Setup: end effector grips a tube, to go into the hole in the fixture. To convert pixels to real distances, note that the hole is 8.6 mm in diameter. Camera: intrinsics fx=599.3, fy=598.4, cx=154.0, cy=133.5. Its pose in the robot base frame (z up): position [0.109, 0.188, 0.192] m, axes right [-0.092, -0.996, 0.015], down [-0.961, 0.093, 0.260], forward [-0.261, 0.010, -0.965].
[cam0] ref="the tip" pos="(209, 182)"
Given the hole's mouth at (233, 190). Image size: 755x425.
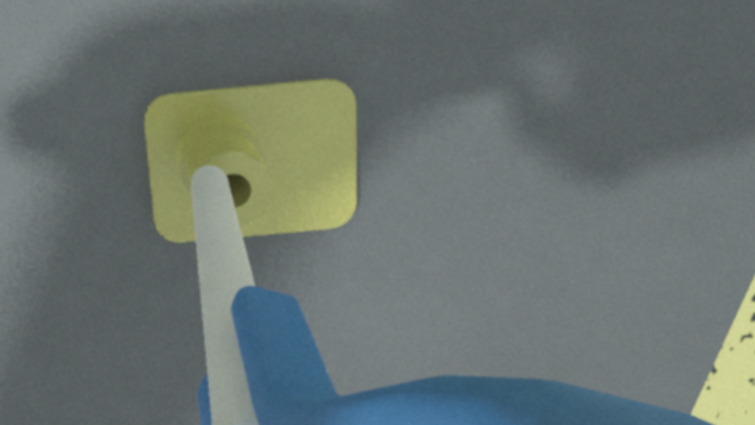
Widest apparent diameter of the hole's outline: 37 px
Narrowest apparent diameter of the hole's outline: 34 px
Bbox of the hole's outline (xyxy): [214, 173, 251, 207]
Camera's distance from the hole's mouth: 14.3 cm
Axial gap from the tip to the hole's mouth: 0.52 cm
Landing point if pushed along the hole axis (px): (206, 175)
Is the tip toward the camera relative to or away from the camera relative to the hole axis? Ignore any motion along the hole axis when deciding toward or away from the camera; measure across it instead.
Toward
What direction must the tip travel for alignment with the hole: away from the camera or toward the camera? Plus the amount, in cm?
Away, 0.58 cm
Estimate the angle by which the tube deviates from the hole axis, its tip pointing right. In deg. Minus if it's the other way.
3
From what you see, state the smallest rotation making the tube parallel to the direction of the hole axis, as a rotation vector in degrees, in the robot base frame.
[2, 1, 0]
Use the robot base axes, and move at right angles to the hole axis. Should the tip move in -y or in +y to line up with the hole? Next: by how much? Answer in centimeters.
-y, 0.59 cm
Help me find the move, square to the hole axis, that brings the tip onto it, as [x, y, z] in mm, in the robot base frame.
[-4.5, -5.9, 0.0]
